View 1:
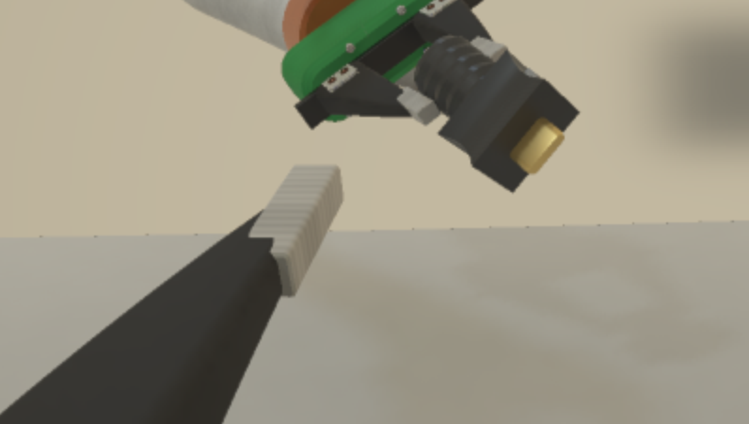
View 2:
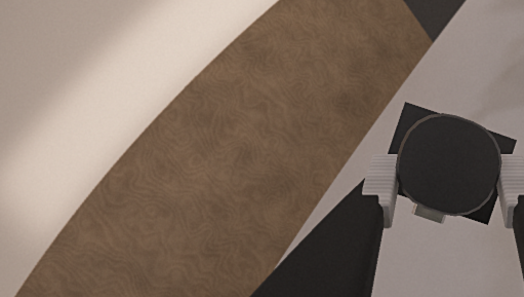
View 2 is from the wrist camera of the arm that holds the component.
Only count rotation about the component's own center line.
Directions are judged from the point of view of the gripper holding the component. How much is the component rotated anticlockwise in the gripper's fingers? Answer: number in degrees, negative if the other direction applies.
-19
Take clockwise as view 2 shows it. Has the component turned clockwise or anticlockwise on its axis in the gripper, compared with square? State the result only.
clockwise
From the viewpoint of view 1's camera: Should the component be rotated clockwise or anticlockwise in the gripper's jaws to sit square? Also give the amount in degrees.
clockwise, 19°
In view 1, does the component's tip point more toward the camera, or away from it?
toward
